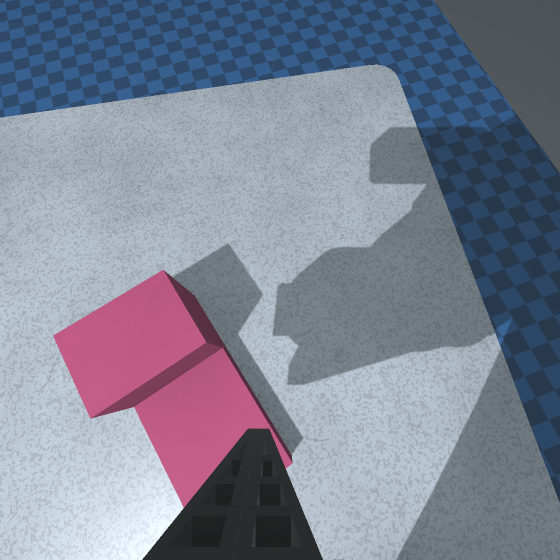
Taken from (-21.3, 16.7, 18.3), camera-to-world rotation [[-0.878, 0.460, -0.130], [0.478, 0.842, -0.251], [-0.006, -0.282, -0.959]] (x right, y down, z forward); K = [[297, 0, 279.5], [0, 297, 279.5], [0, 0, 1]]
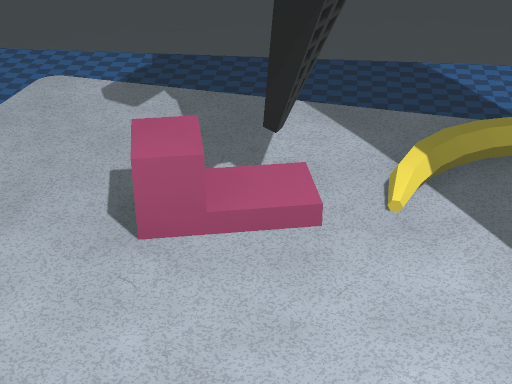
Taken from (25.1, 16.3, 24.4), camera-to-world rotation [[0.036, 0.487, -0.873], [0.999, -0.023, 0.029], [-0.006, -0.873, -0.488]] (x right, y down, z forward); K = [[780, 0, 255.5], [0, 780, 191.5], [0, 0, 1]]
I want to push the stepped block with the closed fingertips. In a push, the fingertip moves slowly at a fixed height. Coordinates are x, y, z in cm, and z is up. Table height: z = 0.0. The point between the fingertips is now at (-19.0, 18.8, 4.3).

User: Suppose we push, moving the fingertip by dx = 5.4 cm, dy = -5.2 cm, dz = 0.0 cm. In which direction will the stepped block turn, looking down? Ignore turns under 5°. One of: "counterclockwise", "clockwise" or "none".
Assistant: clockwise
